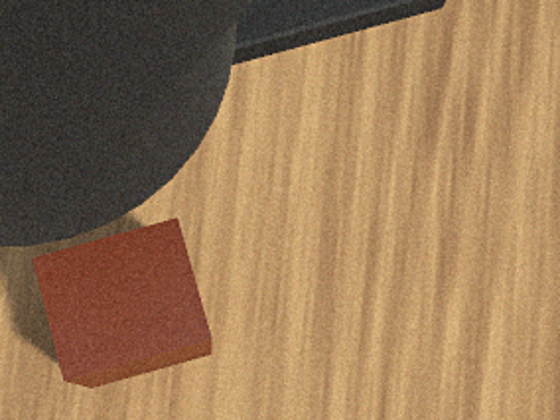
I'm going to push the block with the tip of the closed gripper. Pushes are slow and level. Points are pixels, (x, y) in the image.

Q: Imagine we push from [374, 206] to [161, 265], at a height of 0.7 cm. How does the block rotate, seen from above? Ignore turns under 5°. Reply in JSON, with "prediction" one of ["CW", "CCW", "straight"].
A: {"prediction": "CCW"}
